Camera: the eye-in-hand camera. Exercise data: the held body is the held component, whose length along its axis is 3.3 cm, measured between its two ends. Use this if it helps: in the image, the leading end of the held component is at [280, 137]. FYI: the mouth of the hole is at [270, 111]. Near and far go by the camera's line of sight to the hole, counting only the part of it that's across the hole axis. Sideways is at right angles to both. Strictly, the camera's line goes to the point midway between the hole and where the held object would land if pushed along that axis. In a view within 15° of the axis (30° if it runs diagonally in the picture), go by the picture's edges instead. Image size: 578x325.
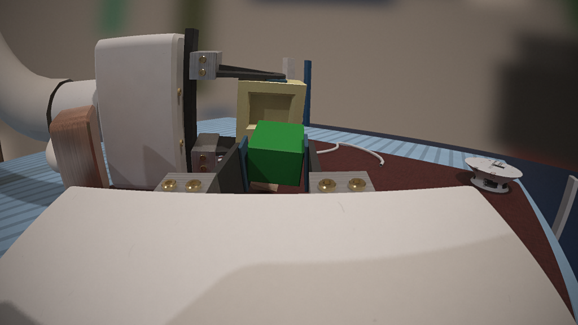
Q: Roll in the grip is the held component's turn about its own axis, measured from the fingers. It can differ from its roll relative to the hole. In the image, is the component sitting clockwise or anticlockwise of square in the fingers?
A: clockwise
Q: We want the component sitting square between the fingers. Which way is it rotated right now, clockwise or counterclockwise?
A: Right now it's rotated clockwise, by 7.5°.
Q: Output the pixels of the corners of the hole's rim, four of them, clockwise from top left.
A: [250, 94], [292, 97], [289, 127], [248, 126]
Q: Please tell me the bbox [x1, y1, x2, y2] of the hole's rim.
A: [248, 94, 292, 127]
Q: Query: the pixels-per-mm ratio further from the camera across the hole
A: 1.4
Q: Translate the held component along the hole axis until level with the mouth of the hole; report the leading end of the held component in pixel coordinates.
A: [273, 121]
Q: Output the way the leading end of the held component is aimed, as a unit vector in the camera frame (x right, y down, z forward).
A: [0.04, -0.47, 0.88]
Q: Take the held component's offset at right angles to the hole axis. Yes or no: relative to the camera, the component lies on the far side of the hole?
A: Yes
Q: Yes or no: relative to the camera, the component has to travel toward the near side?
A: Yes
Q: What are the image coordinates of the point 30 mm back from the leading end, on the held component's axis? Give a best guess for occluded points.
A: [275, 163]
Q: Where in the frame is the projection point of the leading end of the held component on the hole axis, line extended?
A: [277, 125]
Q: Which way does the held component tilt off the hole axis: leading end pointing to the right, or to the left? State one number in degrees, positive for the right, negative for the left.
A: 13.3
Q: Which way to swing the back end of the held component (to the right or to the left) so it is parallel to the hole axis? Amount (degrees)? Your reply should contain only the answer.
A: Right, 13.3°
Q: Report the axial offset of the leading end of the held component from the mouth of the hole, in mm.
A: 29.5 mm
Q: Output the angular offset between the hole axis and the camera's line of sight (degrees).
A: 17.0°
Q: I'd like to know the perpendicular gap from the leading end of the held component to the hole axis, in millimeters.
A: 7.0 mm
